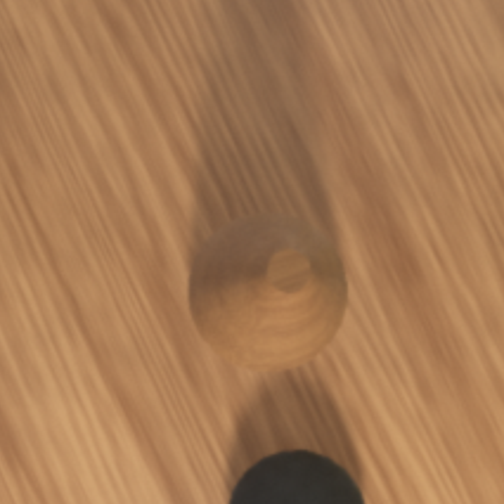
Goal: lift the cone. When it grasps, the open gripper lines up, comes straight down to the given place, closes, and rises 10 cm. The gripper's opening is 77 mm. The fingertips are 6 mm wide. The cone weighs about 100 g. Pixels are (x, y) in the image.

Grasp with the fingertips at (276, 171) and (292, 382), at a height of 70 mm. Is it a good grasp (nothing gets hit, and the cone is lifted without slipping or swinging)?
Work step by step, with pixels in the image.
Way in: clear.
The fingers overlap it by 17 mm from their tips.
Width at the pads: 26 mm
Once gripped, the pads press on it about 20° from head-on.
Weight: about 100 g
Center of mass: (272, 287), 0 mm horizontally from the middle of where it's gripped
The pads can hold that.
Answer: Yes.
